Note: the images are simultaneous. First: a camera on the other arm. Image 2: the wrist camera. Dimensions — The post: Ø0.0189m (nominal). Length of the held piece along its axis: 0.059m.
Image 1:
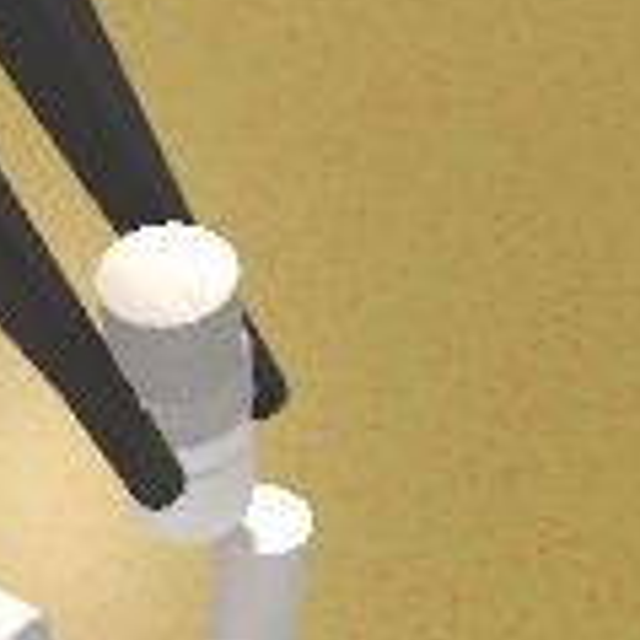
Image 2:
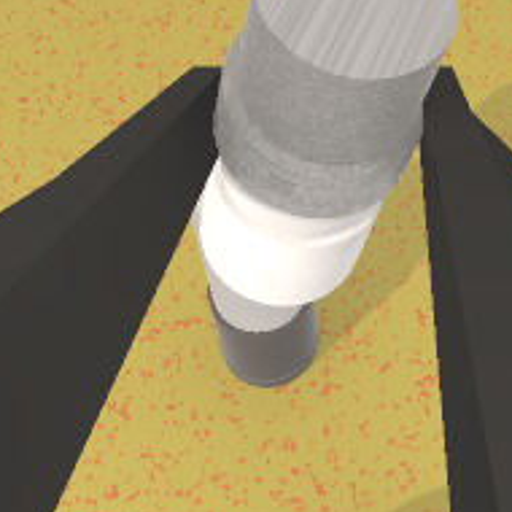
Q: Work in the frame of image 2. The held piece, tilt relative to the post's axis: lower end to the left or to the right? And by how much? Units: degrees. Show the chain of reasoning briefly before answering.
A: Lower end at (281, 228)
50 mm back along its center line: (342, 40)
If it were straight, that would be at (255, 35)
The difference has a component of 84.5 px to the right
At about 8.43 px/mm, that's 84.5 / 8.43 = 10.0 mm
Its upper end leans asin(10.0 / 50) = 12° that way, so its lower end points to the left
Final answer: left, 12 deg
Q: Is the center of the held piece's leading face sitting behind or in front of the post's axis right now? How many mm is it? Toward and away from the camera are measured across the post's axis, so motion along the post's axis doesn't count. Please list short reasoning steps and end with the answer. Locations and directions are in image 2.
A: Image 2: lower end at (281, 228), post at (240, 172)
Image 1: lower end at (191, 492), post at (264, 518)
Let g be the gap along the axis, d the offset away from image 2's camera, and s the offset to the right in image 2
s ≈ 5.1 mm
In image 2 it looks -9.5 mm out along the axis: 0.5 g + 0.87 d - 0.02 s = -9.5
In image 1 it looks 3.4 mm out along the axis: 0.72 g - 0.21 d - 0.67 s = 3.4
Solving: g = 5.4 mm, d = -13.9 mm
Final answer: in front, 13.9 mm
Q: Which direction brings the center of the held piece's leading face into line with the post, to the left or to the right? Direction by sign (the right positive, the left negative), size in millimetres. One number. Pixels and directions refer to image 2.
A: -5.1
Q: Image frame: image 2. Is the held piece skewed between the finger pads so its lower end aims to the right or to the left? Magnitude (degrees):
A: left, 13 deg
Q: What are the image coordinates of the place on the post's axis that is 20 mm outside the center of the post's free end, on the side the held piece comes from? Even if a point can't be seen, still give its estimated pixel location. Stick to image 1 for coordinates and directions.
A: (274, 443)
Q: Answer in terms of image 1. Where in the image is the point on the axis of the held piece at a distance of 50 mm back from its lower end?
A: (170, 314)
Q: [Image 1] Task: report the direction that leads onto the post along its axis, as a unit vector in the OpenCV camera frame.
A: [-0.01, 0.71, 0.70]
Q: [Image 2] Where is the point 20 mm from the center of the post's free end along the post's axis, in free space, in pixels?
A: (228, 106)
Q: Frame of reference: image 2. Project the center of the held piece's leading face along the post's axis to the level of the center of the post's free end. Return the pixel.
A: (283, 244)
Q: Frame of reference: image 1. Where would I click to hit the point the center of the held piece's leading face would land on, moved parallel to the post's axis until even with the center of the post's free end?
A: (190, 511)
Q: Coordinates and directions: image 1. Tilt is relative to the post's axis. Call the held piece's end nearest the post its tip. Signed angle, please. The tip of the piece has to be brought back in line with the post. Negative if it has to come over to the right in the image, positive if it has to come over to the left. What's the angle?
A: 6°
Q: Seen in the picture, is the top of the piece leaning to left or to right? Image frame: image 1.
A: left
